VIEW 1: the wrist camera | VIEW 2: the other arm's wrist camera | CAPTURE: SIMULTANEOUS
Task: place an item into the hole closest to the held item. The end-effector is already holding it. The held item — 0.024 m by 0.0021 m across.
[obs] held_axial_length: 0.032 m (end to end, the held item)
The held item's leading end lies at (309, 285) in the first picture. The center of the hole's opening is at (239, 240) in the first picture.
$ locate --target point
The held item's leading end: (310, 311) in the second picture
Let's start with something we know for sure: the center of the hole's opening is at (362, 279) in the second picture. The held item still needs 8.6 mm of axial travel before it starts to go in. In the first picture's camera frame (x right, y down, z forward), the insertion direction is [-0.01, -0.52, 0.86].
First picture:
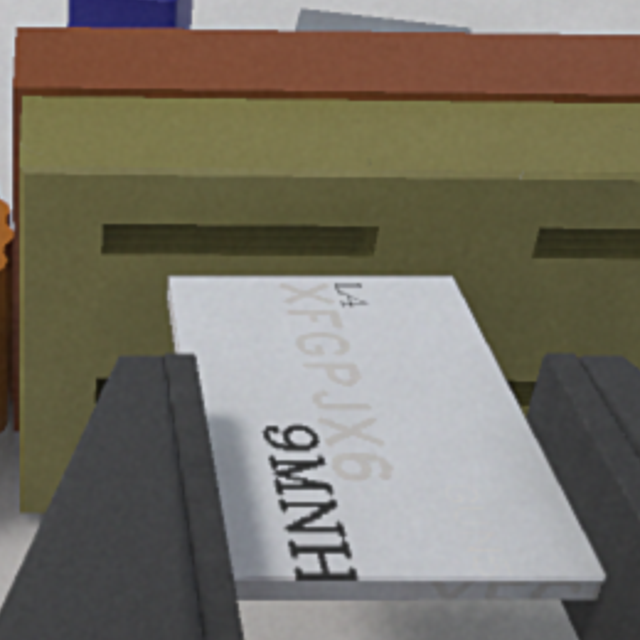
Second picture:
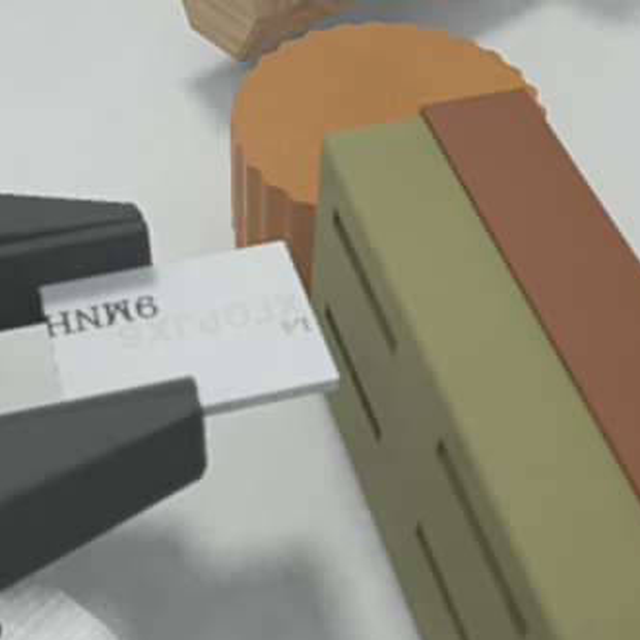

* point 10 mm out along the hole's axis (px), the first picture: (256, 305)
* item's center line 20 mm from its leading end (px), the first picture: (363, 452)
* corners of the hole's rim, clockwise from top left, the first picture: (102, 223), (379, 226), (373, 256), (101, 254)
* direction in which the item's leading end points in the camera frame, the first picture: [-0.01, -0.52, 0.86]
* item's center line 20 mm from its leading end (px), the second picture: (152, 343)
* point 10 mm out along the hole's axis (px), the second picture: (288, 294)
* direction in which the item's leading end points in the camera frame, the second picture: [0.97, -0.22, 0.13]
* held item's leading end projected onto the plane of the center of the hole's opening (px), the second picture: (375, 298)
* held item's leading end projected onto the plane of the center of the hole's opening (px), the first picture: (291, 231)

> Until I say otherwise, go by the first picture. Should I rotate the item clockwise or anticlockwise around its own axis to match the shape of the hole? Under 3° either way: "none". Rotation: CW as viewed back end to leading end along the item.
none

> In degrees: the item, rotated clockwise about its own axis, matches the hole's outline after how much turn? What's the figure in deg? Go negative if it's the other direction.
1

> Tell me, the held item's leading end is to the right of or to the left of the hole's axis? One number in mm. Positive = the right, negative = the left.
4.7

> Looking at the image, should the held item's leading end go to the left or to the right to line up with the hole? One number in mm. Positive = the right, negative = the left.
-4.7

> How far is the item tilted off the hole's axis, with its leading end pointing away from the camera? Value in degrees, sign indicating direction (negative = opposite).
0
